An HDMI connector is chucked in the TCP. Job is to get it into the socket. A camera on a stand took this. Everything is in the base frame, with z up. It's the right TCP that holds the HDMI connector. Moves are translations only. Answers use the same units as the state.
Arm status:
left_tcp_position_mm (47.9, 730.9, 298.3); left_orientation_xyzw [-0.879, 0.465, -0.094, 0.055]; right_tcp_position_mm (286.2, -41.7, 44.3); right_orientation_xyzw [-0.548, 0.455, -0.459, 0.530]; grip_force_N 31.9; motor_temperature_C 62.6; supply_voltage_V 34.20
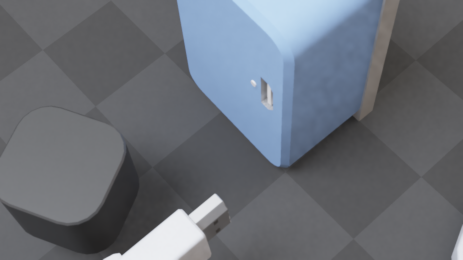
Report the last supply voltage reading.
34.20 V
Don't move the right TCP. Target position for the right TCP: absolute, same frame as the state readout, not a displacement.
(286.2, -41.7, 44.3)
